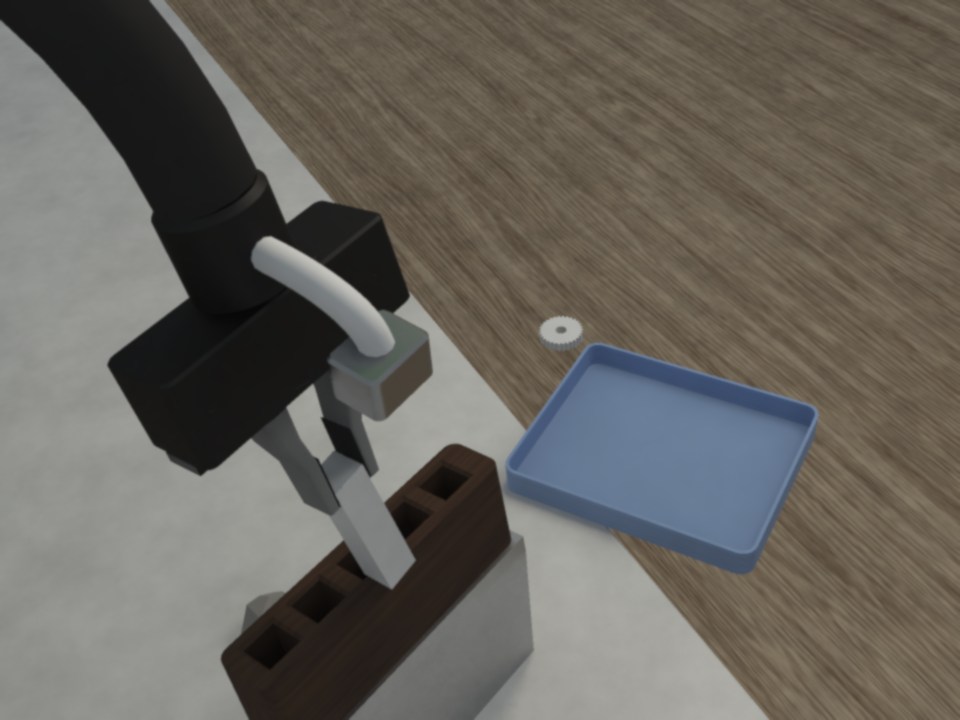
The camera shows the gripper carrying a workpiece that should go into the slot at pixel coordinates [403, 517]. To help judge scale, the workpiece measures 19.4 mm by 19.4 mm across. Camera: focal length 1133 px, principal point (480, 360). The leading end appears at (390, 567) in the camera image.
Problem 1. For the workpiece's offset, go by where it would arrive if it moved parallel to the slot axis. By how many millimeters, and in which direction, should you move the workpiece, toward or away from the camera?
34 mm away from the camera
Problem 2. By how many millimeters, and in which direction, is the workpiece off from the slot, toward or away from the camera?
34 mm toward the camera
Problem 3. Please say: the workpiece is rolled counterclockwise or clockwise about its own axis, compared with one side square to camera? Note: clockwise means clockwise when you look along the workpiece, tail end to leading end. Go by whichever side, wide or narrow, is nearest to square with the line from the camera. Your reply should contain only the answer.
Counterclockwise
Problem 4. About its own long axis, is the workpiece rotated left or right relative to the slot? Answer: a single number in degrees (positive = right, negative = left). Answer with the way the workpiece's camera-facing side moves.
0
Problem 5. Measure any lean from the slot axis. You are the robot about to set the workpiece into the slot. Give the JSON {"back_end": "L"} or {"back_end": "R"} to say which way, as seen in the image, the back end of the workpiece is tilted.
{"back_end": "L"}
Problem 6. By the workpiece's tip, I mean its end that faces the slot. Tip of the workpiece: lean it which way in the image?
Left
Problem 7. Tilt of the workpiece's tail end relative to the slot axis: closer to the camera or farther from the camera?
Closer
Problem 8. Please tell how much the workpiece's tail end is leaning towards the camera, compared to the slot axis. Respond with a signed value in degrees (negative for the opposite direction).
5
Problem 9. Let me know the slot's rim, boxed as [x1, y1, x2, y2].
[377, 498, 430, 536]
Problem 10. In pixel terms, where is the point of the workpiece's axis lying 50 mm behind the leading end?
(356, 510)
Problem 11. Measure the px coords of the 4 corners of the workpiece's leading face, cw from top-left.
(388, 545), (415, 560), (391, 589), (364, 574)
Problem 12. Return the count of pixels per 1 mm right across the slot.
1.9
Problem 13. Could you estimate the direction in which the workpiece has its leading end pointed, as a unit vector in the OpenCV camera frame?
[0.27, 0.68, 0.69]
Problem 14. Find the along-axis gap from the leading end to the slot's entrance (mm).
2 mm
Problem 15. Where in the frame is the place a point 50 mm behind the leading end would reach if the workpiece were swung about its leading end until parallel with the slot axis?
(369, 498)
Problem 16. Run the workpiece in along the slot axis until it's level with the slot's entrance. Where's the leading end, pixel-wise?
(391, 569)
